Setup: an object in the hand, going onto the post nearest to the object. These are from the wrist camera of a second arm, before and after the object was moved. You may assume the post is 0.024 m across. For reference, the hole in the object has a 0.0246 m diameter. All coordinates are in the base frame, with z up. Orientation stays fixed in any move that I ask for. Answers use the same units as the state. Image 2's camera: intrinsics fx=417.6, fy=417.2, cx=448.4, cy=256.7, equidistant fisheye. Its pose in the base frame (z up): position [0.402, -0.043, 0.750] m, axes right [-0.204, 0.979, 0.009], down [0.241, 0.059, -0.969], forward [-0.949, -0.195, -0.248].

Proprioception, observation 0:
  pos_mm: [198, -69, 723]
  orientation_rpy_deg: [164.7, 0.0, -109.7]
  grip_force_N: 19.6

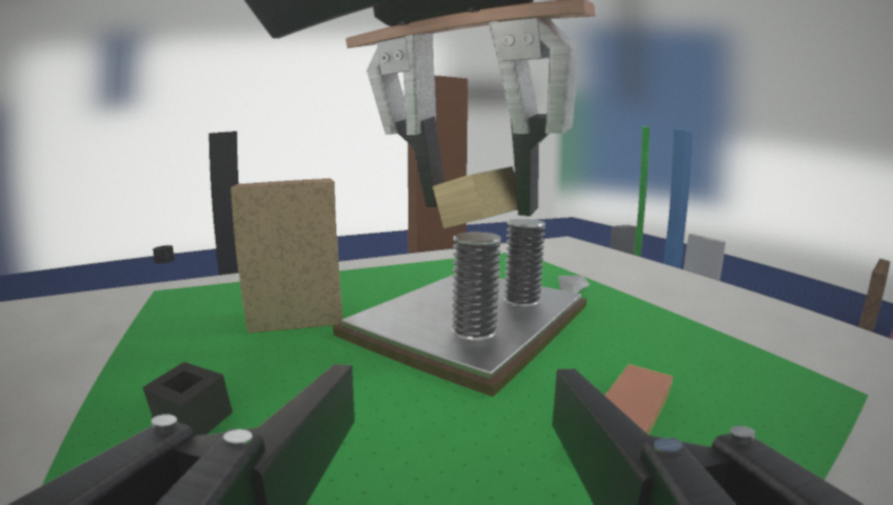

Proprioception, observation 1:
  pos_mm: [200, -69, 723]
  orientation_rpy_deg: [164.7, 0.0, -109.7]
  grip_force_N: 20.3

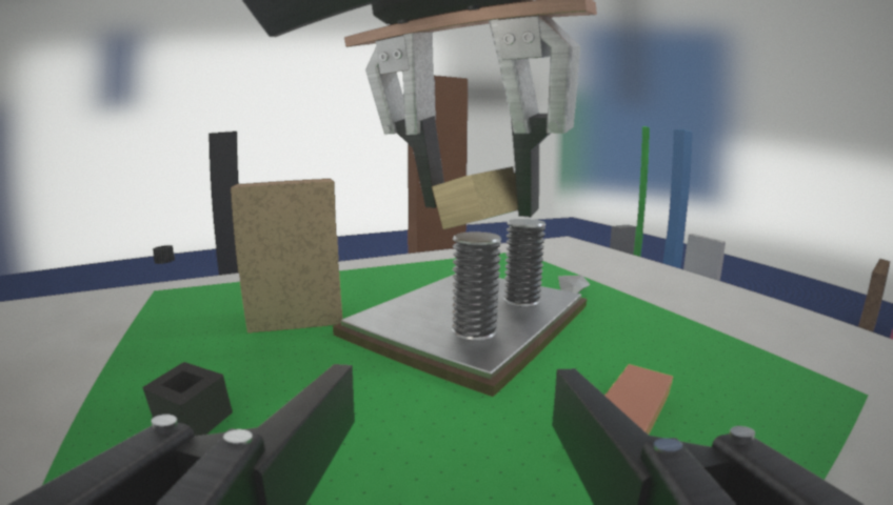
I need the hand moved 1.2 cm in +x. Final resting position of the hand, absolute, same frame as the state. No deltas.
[212, -69, 723]

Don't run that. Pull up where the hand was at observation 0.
[198, -69, 723]

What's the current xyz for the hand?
[200, -69, 723]
